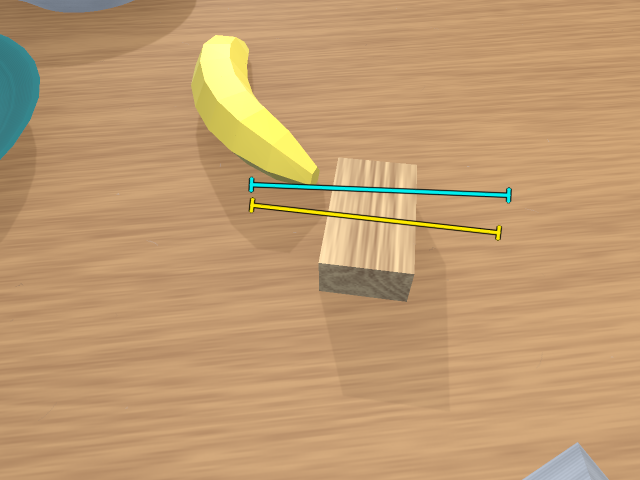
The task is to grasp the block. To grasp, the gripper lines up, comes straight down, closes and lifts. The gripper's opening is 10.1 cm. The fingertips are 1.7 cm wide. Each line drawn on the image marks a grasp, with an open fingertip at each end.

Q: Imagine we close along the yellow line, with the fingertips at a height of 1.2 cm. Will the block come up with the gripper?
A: Yes.
